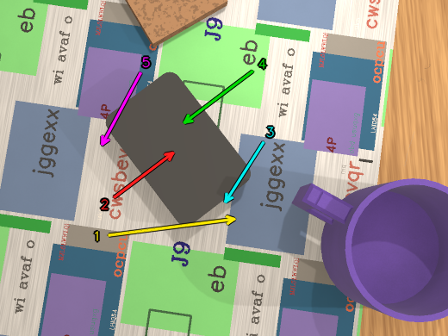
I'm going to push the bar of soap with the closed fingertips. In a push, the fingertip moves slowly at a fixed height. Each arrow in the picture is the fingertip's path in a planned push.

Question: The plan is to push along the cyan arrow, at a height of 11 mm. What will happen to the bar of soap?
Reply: It slides, and turns clockwise by about 30° (seen from above).

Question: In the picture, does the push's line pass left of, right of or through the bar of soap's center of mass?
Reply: Right of it

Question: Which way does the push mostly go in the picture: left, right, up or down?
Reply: down

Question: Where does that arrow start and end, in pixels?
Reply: From (263, 142) to (225, 201)
